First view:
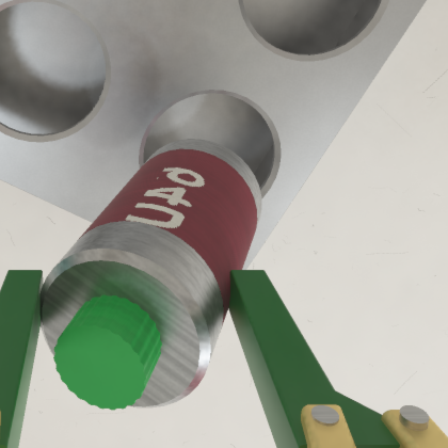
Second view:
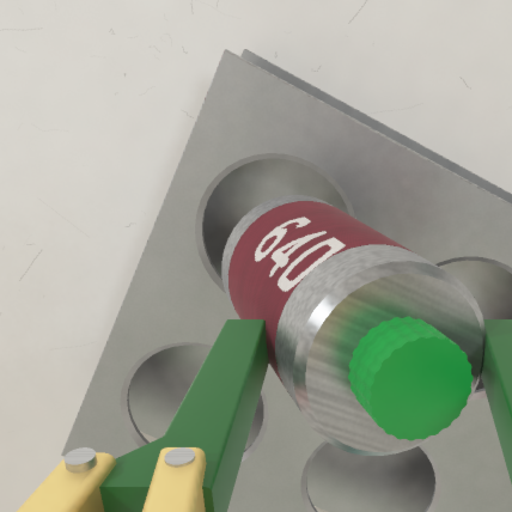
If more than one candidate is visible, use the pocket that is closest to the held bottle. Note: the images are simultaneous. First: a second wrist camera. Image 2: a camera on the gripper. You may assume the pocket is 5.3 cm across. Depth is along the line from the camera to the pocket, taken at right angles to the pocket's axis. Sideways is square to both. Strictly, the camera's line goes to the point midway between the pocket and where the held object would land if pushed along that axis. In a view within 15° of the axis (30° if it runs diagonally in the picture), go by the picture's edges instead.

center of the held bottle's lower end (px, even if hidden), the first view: (199, 196)
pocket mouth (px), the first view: (209, 158)
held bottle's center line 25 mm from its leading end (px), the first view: (180, 227)
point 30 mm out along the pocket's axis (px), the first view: (222, 188)
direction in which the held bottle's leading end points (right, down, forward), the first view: [0.36, -0.31, 0.88]
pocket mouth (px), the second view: (276, 237)
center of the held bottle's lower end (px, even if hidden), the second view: (292, 266)
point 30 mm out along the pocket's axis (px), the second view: (265, 260)
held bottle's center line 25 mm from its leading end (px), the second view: (316, 289)
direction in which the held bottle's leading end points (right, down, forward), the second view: [-0.36, -0.36, 0.86]
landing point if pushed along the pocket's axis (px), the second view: (303, 237)
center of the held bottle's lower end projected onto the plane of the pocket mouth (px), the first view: (186, 158)
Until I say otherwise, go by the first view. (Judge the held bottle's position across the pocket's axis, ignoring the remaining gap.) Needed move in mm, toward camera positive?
-3 mm
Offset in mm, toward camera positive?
3 mm
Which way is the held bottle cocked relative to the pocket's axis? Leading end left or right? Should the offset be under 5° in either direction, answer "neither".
right
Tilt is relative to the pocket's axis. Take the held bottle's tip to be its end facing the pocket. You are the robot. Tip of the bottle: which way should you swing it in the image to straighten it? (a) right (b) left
b
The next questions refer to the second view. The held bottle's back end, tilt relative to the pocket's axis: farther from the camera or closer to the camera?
closer
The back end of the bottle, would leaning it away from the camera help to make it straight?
Yes
